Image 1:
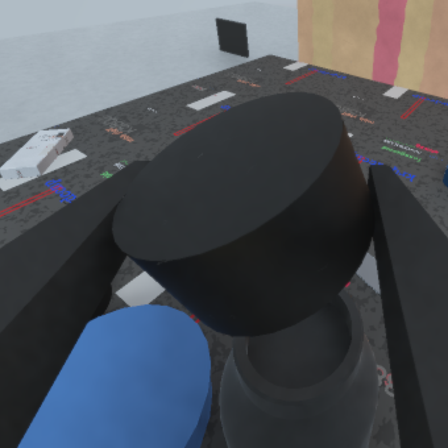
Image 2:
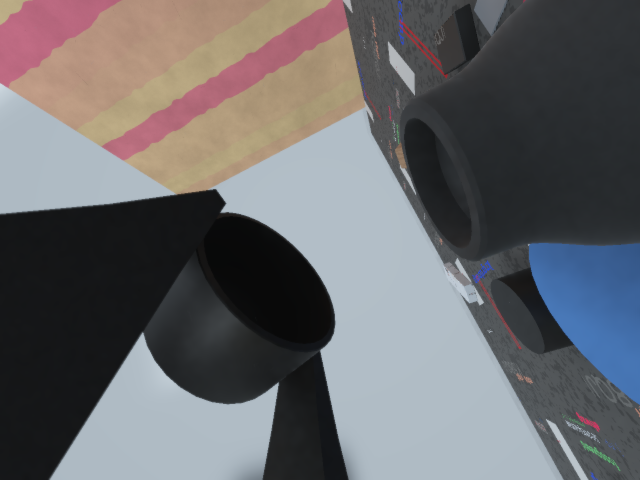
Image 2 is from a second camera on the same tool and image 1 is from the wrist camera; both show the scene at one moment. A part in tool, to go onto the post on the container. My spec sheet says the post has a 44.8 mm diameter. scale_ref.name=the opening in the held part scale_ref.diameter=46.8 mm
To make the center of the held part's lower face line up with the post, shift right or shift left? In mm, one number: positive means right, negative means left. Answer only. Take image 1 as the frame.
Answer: 4

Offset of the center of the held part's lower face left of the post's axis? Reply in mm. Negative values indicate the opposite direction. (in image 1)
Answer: 4

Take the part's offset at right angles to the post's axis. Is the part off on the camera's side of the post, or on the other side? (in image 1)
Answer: the camera's side

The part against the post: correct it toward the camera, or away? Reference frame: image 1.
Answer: away

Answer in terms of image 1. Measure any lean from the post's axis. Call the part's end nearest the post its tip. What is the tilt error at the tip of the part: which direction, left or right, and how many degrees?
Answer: Right, 21°
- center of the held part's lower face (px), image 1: [280, 231]
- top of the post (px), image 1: [299, 326]
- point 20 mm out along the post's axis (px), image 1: [298, 290]
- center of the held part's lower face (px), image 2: [276, 272]
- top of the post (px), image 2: [432, 185]
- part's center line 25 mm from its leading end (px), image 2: [229, 318]
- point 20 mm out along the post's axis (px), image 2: [363, 215]
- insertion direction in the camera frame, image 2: [0.90, -0.39, -0.20]
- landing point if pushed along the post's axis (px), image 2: [442, 203]
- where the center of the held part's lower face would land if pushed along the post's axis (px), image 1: [287, 338]

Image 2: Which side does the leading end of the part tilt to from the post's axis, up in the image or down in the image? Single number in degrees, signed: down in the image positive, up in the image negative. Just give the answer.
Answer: -20
